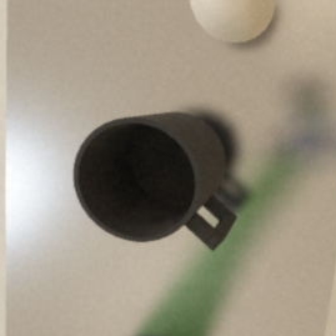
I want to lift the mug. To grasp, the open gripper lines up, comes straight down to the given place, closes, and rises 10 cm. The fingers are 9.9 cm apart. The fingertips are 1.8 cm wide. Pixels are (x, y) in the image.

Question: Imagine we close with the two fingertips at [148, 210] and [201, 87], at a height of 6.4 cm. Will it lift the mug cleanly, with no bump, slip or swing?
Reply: No
